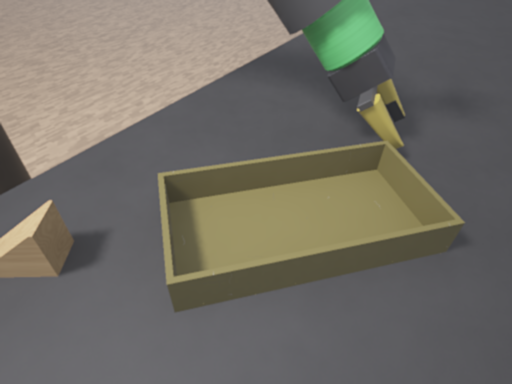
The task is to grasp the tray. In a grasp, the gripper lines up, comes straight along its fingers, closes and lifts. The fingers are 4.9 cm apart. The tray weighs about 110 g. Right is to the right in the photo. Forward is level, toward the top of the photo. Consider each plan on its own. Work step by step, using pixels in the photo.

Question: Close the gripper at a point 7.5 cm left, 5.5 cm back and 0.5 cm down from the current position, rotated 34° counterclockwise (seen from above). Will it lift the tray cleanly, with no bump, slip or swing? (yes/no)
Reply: Open fingertips: (321, 154) and (344, 188)
Their height above the table: 0.9 cm
Way in: clear.
The fingers overlap it by 3.3 cm from their tips.
Width at the pads: 0.3 cm
Once gripped, the pads press on it head-on.
Weight: about 110 g
Center of mass: (298, 217)
The pads can hold that.
Answer: yes

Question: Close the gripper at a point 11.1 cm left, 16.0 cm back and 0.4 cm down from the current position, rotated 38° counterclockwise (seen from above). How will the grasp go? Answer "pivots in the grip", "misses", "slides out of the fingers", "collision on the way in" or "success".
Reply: Open fingertips: (288, 241) and (319, 302)
Their height above the table: 1.0 cm
Way in: clear.
The fingers overlap it by 3.2 cm from their tips.
Width at the pads: 0.4 cm
Once gripped, the pads press on it head-on.
Weight: about 110 g
Center of mass: (298, 217)
The pads can hold that.
Answer: success

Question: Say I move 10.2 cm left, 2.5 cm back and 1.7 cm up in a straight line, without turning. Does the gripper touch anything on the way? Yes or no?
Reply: Path of the gripper's tip: (398, 132) to (300, 129)
Height above the table: 1.4 cm to 3.2 cm
Nothing is in the way.
Answer: No

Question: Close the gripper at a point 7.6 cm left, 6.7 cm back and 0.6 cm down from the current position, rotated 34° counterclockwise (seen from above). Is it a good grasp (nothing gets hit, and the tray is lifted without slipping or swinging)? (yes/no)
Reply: Open fingertips: (321, 163) and (345, 199)
Their height above the table: 0.8 cm
Way in: clear.
The fingers overlap it by 3.4 cm from their tips.
Width at the pads: 0.4 cm
Once gripped, the pads press on it head-on.
Weight: about 110 g
Center of mass: (298, 217)
The pads can hold that.
Answer: yes

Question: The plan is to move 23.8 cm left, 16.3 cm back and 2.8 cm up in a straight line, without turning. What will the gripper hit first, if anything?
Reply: Path of the gripper's tip: (398, 132) to (90, 239)
Height above the table: 1.4 cm to 4.2 cm
After 1.6 cm, a finger hits the tray at (385, 145).
Answer: The tray

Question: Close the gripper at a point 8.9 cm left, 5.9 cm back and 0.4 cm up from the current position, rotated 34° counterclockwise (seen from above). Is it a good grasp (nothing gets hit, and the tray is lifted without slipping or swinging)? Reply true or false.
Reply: Open fingertips: (306, 148) and (328, 183)
Their height above the table: 1.8 cm
Way in: clear.
The fingers overlap it by 2.2 cm from their tips.
Width at the pads: 0.3 cm
Once gripped, the pads press on it head-on.
Weight: about 110 g
Center of mass: (298, 217)
The pads can hold that.
Answer: true
